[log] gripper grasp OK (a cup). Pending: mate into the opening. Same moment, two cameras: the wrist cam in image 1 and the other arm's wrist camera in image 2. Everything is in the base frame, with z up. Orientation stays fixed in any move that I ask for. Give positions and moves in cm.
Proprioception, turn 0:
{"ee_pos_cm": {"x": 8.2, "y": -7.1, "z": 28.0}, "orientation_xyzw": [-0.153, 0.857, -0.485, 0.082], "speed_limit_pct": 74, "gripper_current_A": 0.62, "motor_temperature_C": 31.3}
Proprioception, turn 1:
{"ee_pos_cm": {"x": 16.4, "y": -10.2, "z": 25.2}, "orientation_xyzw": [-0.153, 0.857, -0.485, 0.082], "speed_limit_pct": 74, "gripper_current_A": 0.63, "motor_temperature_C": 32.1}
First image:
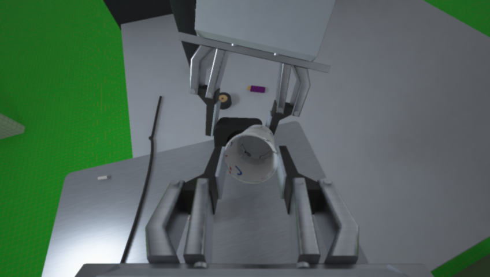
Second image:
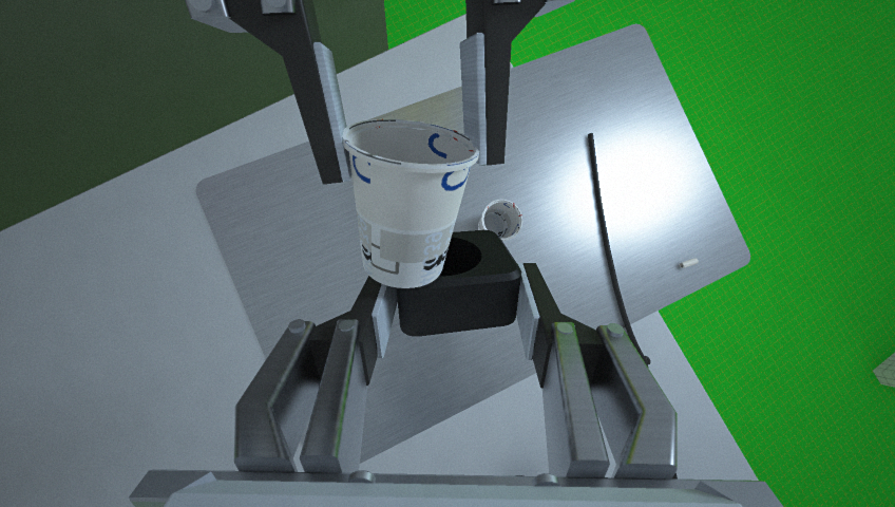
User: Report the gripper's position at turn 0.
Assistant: {"x": 8.2, "y": -7.1, "z": 28.0}
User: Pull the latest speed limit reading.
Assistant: 74%
